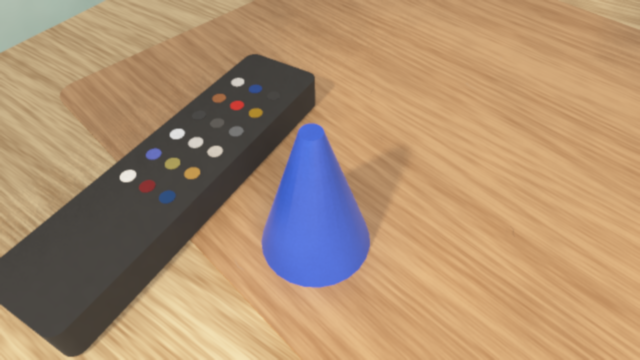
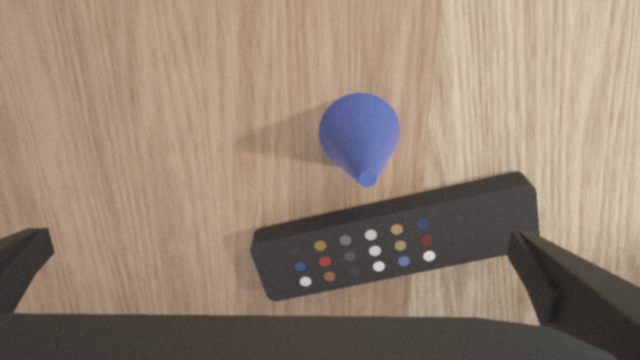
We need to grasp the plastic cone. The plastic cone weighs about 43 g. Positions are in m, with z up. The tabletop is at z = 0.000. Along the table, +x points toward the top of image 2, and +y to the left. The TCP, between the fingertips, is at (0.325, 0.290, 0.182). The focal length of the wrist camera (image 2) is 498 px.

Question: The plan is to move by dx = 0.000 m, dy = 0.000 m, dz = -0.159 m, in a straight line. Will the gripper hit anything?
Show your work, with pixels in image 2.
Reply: Path of the gripper's tip: (279, 241) to (304, 74)
Height above the table: 0.182 m to 0.022 m
Nothing is in the way.
Answer: No.

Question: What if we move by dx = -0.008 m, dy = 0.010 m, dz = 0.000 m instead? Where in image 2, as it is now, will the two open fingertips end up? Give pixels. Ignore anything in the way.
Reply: (18, 269) and (460, 272)

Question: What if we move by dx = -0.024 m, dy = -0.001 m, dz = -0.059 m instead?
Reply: (152, 206) and (446, 208)

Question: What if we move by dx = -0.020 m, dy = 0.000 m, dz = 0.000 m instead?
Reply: (70, 307) and (495, 310)

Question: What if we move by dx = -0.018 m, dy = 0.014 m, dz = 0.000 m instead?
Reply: (11, 301) and (437, 304)
